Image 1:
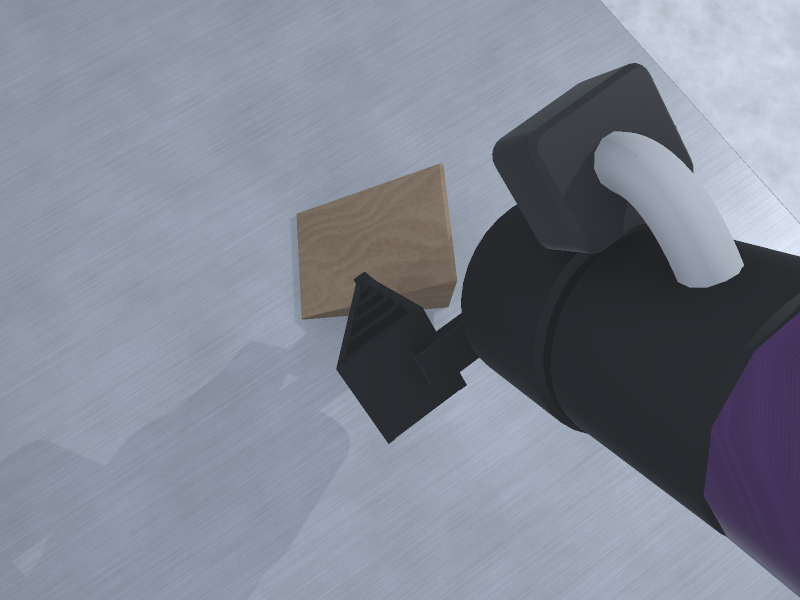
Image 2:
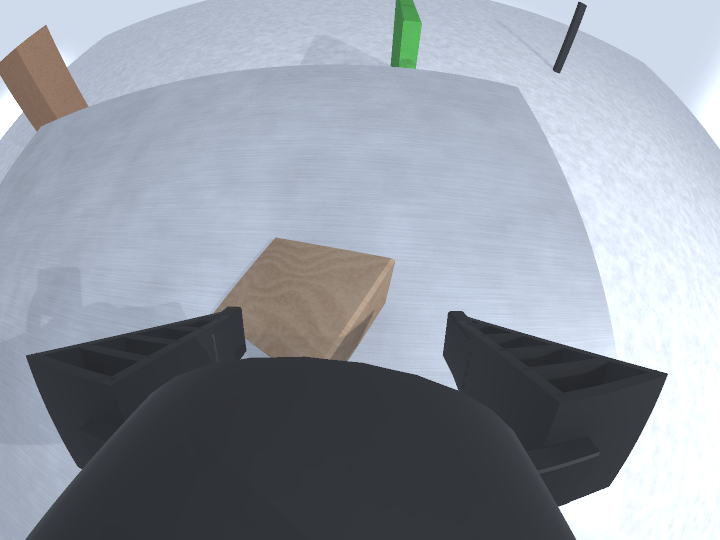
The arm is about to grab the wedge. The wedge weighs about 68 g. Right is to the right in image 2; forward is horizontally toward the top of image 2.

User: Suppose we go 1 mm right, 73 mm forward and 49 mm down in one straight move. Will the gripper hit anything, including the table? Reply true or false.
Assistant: true
